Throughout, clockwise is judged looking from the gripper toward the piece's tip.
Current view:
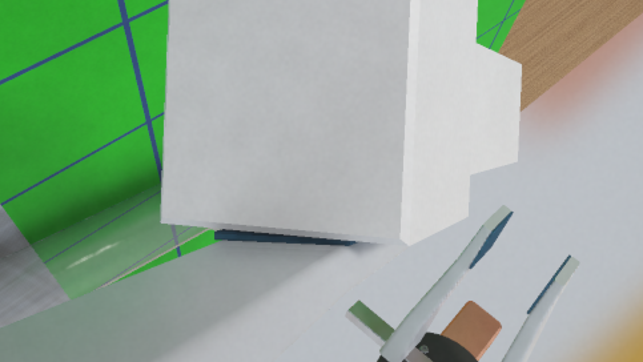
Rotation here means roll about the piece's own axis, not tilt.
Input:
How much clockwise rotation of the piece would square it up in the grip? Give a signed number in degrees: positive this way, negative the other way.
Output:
-3
